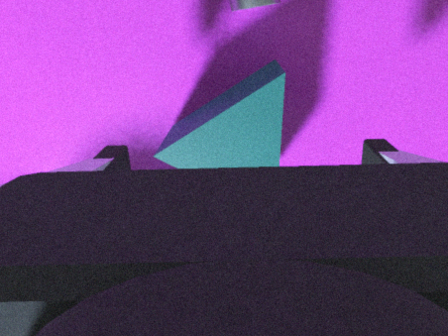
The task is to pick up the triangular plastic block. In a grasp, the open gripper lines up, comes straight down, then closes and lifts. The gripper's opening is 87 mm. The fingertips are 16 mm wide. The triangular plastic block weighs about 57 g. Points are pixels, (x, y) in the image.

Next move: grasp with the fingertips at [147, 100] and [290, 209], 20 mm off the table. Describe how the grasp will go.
It's held firmly, and lifts cleanly.
